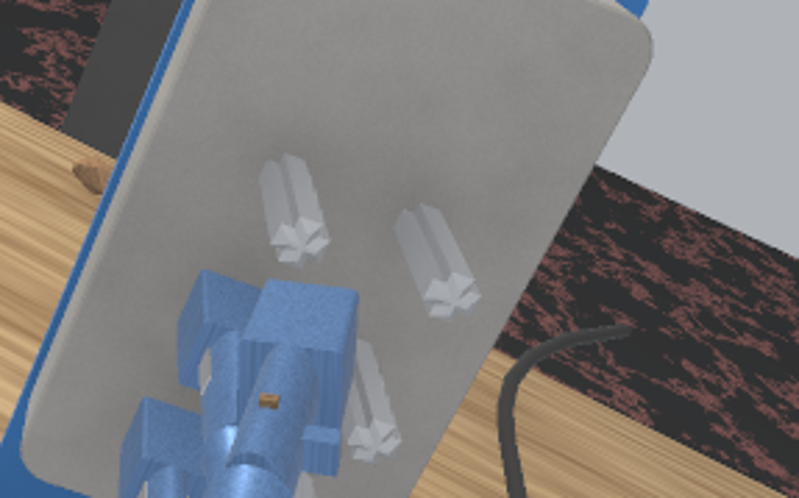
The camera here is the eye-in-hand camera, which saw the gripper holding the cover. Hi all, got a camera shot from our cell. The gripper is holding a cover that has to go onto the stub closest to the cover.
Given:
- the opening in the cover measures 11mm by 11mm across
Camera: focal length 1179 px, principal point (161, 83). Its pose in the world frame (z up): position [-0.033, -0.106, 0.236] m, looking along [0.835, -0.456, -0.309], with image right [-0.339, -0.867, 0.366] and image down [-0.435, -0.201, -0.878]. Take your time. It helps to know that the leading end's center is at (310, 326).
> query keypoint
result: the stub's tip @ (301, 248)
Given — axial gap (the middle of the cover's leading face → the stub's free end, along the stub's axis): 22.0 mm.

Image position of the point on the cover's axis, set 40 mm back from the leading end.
(268, 453)
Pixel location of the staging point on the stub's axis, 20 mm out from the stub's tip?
(314, 301)
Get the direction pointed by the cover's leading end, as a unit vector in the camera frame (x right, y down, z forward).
[0.26, -0.26, 0.93]
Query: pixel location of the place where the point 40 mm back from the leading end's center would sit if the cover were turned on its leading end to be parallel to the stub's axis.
(343, 476)
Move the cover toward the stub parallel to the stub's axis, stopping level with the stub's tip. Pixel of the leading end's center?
(296, 265)
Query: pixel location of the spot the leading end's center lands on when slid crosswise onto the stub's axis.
(315, 307)
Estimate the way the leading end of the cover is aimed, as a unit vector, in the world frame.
[0.80, -0.60, 0.03]
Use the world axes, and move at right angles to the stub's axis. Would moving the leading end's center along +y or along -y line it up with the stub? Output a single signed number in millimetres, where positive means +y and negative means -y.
0.5
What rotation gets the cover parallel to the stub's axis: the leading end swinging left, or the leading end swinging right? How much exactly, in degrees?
left, 14 degrees
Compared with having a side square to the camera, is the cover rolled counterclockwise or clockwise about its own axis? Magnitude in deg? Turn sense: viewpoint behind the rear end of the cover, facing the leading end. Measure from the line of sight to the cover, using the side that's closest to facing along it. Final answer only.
counterclockwise, 14 degrees
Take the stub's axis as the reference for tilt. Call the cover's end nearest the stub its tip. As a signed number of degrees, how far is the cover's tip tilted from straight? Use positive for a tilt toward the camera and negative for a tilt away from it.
-7°
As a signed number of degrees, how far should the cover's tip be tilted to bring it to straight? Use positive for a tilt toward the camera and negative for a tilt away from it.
+7°
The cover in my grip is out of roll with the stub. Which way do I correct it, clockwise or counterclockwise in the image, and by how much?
Clockwise, by 22°.
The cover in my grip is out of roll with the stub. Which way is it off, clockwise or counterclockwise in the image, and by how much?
Counterclockwise, by 22°.
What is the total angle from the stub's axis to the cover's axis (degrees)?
15 degrees
